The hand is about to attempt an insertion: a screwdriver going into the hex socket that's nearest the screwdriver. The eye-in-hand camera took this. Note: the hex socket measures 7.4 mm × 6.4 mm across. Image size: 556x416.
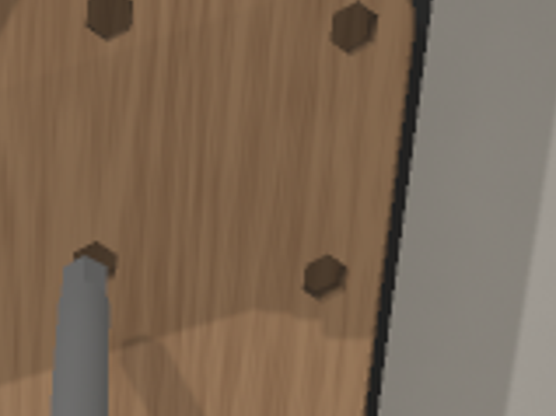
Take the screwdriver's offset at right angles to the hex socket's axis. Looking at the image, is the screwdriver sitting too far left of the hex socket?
Yes
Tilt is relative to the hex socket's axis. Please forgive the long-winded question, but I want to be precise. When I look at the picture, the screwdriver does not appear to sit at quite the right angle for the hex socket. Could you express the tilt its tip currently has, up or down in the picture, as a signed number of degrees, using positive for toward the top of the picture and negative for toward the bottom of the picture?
+11°
